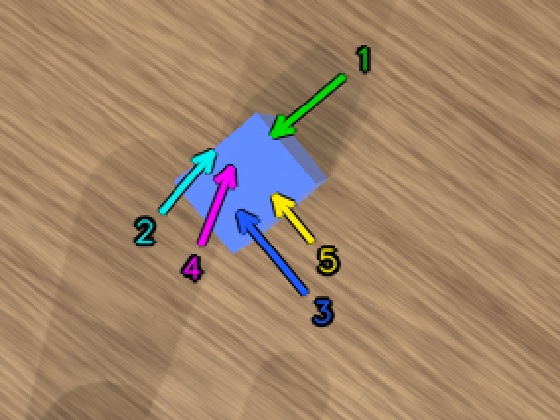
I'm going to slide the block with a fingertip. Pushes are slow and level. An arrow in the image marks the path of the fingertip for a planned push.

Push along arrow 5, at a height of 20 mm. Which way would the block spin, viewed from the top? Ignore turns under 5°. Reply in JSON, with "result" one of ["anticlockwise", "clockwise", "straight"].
{"result": "straight"}
